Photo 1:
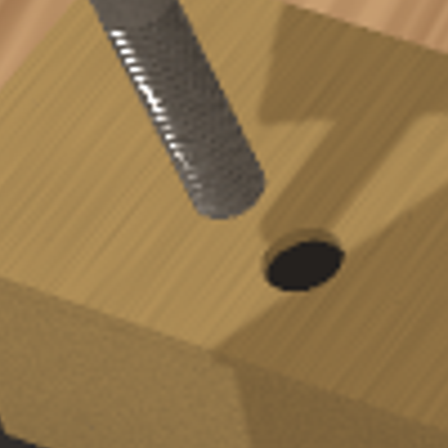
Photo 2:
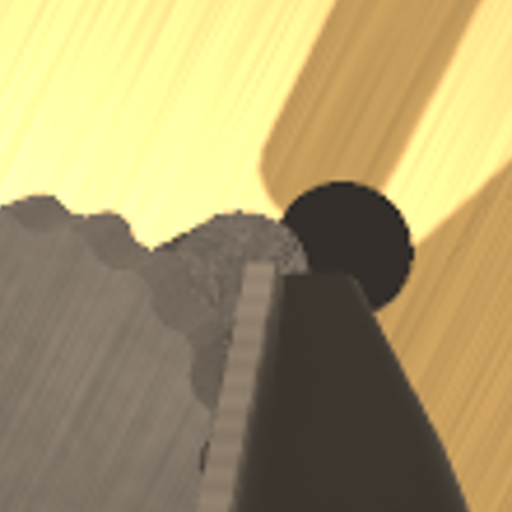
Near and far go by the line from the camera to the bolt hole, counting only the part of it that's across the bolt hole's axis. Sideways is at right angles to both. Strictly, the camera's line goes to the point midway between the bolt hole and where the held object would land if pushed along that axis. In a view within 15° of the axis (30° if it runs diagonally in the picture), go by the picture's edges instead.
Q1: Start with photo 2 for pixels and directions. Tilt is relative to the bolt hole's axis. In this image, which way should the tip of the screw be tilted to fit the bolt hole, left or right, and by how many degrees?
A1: Left, 5 degrees

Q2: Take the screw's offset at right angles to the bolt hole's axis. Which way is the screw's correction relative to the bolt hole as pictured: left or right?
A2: Right

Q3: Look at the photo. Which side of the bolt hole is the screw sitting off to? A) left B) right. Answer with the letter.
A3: A
